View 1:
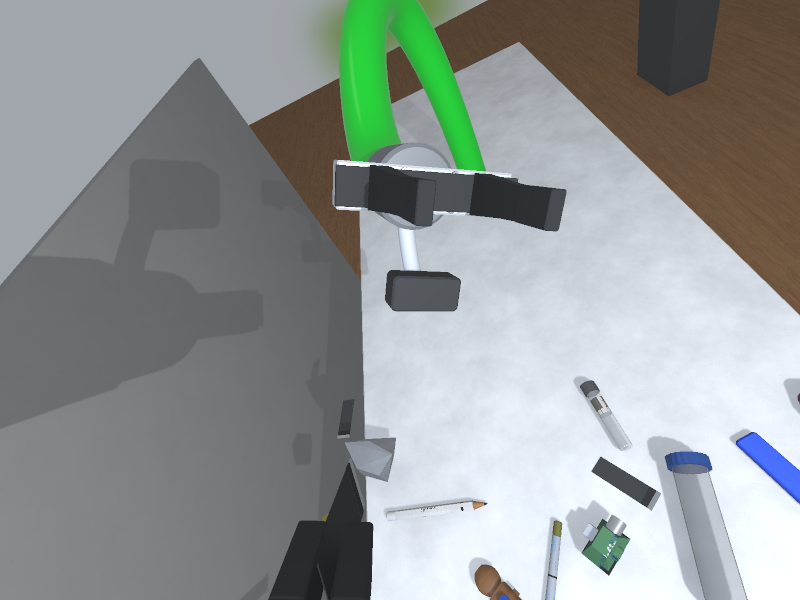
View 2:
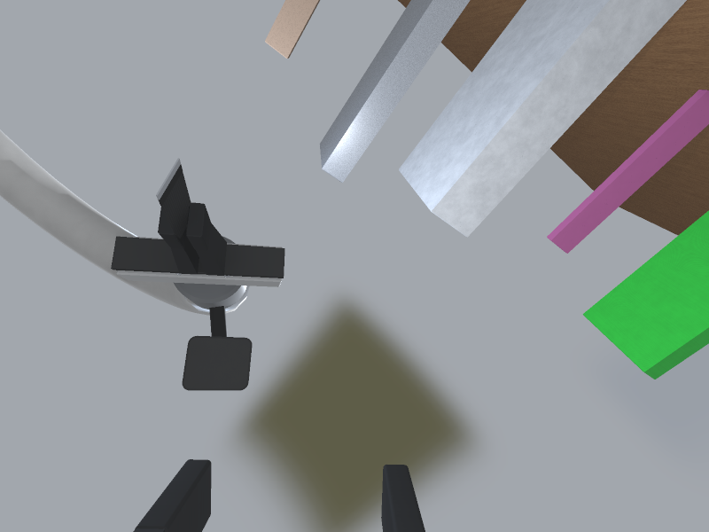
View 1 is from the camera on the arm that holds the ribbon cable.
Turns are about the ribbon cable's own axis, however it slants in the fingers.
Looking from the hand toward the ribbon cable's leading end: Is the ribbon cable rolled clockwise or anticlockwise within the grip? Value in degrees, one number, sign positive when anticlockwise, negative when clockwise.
19
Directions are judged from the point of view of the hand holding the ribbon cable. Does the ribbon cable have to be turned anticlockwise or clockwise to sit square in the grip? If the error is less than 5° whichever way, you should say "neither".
clockwise
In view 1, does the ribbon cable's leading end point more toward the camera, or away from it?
away
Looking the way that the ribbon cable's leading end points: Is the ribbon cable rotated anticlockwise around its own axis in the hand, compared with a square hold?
yes
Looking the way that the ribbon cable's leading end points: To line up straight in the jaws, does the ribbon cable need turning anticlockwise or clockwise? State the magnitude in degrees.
19° clockwise
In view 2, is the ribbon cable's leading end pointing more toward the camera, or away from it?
toward
